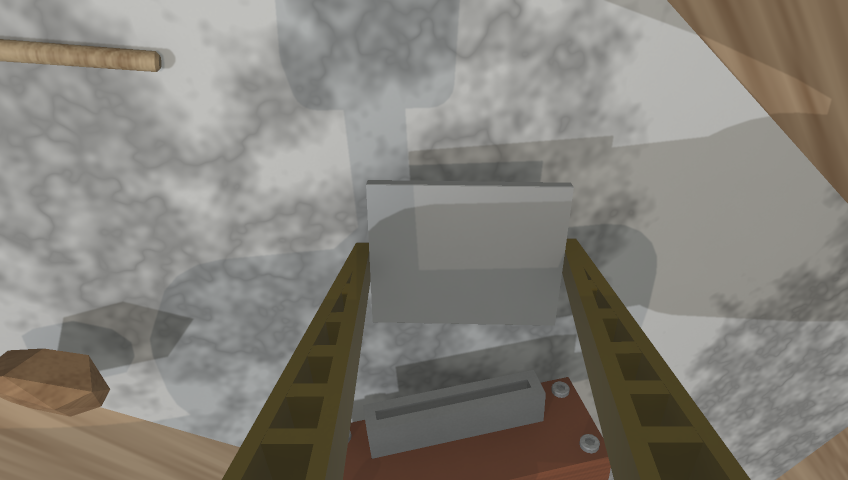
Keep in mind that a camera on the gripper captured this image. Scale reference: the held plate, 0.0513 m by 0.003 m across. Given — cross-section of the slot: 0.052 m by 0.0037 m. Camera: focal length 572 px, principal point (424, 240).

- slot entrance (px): (454, 399)
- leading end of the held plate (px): (463, 321)
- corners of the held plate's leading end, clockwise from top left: (373, 316), (552, 319), (554, 326), (372, 322)
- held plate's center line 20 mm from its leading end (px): (465, 260)
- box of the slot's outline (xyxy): [375, 379, 531, 420]
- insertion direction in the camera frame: [0.06, 0.83, 0.55]
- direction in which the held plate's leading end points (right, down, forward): [0.00, 0.88, 0.47]
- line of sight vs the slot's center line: 41 deg
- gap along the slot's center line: 38.0 mm
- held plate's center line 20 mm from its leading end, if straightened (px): (461, 264)
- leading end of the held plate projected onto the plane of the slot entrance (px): (465, 410)
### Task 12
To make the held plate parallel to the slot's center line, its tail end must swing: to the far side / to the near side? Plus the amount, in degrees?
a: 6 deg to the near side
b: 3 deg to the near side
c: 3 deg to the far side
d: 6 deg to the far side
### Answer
a
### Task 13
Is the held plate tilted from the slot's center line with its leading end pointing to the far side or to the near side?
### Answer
near side
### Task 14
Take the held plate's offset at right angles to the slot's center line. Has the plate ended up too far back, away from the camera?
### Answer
No
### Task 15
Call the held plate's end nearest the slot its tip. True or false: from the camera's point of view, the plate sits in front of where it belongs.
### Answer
True
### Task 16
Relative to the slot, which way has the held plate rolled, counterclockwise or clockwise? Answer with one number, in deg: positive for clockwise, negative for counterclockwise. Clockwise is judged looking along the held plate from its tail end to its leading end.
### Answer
13
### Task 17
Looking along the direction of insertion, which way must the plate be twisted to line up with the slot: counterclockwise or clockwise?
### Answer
counterclockwise
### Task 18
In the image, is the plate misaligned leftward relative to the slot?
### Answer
No
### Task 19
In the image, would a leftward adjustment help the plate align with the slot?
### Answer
Yes
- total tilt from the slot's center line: 7 deg
